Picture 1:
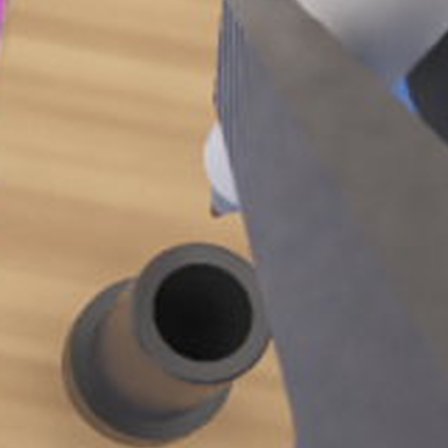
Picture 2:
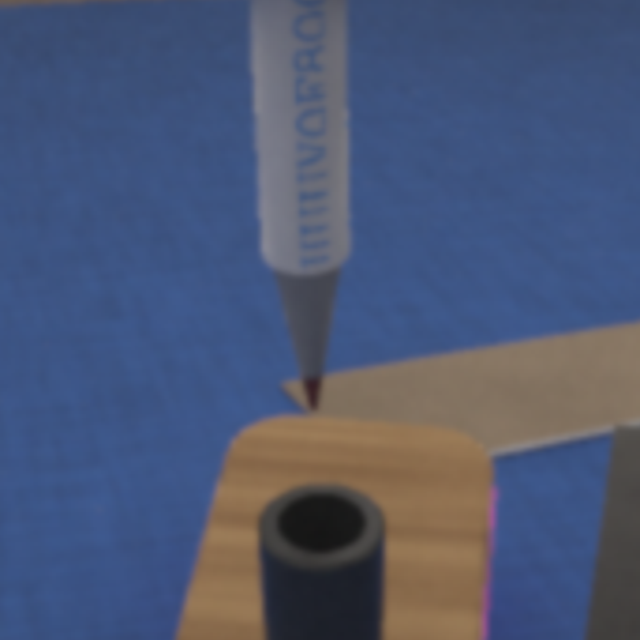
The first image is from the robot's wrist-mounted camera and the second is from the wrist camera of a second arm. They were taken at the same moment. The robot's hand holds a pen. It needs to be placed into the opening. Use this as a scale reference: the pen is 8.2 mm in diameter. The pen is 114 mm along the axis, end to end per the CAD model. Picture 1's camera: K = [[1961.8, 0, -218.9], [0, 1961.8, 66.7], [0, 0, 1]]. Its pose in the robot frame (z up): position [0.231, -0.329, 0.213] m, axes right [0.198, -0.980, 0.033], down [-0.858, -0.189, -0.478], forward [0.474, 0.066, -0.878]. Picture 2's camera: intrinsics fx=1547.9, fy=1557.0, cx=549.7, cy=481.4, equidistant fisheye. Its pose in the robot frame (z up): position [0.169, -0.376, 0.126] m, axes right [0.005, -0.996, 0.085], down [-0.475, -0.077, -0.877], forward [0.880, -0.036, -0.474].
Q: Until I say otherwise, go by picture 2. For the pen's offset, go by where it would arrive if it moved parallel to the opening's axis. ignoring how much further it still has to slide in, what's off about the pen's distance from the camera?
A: it's too far
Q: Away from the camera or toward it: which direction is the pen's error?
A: Away from the camera.
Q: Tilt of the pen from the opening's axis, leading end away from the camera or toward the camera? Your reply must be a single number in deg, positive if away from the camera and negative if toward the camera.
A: 0.0
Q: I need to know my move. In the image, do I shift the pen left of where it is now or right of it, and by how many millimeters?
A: Right of it, 1 mm
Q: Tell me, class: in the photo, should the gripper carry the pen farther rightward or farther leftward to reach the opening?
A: It should carry it farther rightward.
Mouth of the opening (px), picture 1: (202, 312)
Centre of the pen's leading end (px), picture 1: (215, 213)
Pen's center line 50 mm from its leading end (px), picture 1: (354, 32)
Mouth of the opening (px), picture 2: (321, 522)
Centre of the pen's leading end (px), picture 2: (313, 408)
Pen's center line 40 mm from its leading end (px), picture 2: (299, 41)
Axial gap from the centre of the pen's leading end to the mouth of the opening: 9 mm
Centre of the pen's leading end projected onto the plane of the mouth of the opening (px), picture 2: (314, 477)
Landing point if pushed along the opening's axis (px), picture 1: (195, 235)
